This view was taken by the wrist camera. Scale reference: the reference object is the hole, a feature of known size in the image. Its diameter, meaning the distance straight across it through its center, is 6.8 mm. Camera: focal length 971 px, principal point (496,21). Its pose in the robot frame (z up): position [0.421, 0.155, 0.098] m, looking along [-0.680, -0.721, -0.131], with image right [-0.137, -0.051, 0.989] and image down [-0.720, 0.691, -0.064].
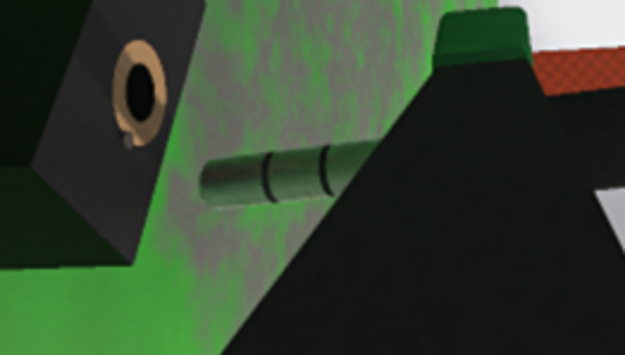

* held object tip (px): (207,184)
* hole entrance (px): (140,92)
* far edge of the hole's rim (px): (154,93)
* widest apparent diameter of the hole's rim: 60 px
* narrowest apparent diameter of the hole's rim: 30 px
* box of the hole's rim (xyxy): [124, 62, 154, 122]
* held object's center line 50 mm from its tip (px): (601,139)
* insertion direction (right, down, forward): [-0.99, 0.06, 0.13]
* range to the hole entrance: 11.7 cm
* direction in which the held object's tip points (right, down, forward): [-0.96, 0.14, 0.22]
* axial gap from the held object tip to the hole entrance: 1 mm
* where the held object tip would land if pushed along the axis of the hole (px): (196,185)
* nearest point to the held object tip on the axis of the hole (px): (152,91)
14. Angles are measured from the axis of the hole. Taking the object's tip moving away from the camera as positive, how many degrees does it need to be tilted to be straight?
-5.9°
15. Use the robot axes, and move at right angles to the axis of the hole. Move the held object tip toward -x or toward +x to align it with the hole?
+x
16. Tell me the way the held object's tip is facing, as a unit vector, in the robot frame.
[-0.12, -0.01, -0.99]
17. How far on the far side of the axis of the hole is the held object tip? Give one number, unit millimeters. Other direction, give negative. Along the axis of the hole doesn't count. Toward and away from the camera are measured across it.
14
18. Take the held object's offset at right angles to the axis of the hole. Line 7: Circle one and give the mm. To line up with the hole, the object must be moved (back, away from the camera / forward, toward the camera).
Forward, toward the camera, 14 mm
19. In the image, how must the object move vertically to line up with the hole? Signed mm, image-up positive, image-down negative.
+11 mm
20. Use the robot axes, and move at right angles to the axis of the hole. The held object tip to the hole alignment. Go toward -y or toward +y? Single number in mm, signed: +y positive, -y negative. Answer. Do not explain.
0
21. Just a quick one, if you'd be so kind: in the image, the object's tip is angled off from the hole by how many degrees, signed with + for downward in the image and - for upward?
+3.9°
